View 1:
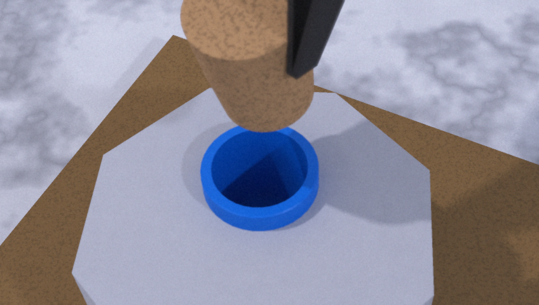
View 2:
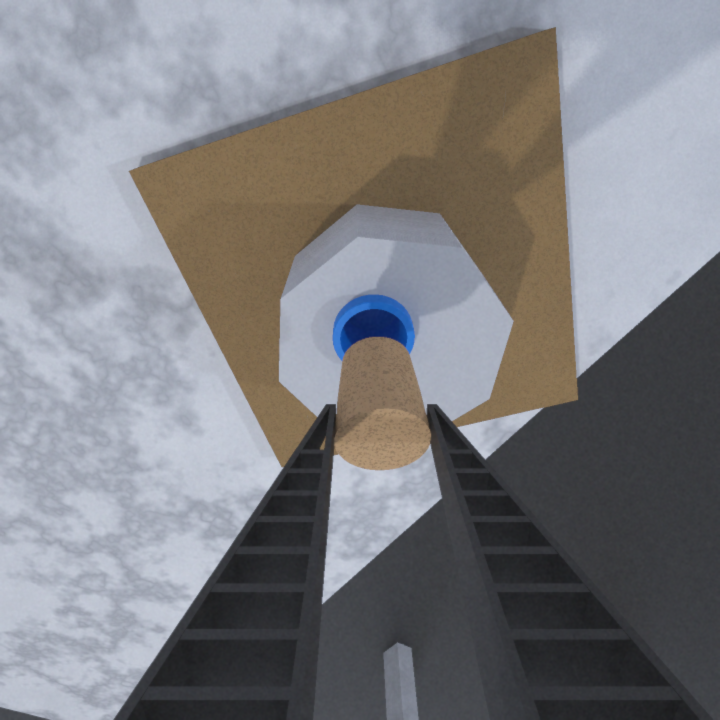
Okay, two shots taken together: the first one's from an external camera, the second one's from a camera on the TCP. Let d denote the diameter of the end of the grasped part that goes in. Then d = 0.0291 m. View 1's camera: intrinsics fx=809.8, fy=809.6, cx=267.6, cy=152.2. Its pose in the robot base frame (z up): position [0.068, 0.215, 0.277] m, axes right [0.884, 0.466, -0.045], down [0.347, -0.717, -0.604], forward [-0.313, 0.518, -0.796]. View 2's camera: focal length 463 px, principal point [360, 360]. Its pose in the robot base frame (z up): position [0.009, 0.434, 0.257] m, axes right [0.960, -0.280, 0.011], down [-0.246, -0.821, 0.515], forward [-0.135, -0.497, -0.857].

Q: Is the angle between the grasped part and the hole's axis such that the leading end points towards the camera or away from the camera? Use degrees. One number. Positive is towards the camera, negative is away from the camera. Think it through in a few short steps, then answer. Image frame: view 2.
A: Leading end at [376, 363]
30 mm back along its center line: [381, 424]
If it were straight, that would be at [380, 412]
The difference has a component of 13.1 px away from the camera
At about 2.42 px/mm, that's 13.1 / 2.42 = 5.4 mm
Its rear end leans asin(5.4 / 30) = 10° that way, so its leading end points towards the camera
Final answer: 10

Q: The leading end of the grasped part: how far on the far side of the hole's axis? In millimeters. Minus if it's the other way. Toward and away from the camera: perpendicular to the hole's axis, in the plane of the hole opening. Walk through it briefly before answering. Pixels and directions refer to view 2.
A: View 2: leading end at [376, 363], hole at [373, 339]
View 1: leading end at [267, 91], hole at [259, 167]
Let g be the gap along the axis, d the offset away from view 2's camera, and s the offset to the right in view 2
s ≈ 0.3 mm
In view 2 it looks 9.2 mm out along the axis: 0.48 g + 0.88 d = 9.2
In view 1 it looks 20.6 mm out along the axis: 0.59 g - 0.58 d - 0.56 s = 20.6
Solving: g = 29.6 mm, d = -5.7 mm
Final answer: -5.7
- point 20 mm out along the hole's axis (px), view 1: [255, 125]
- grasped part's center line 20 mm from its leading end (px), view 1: [255, 49]
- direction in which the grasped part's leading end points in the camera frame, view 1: [0.16, 0.48, 0.86]
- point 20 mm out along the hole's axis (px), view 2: [375, 363]
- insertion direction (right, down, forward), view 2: [-0.01, -0.52, 0.86]
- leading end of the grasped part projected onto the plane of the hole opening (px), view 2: [373, 328]
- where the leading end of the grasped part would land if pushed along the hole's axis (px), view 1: [272, 155]

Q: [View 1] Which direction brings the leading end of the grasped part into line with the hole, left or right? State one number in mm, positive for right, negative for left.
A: -4.1

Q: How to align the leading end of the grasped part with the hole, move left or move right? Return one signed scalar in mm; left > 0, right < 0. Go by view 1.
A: 4.1
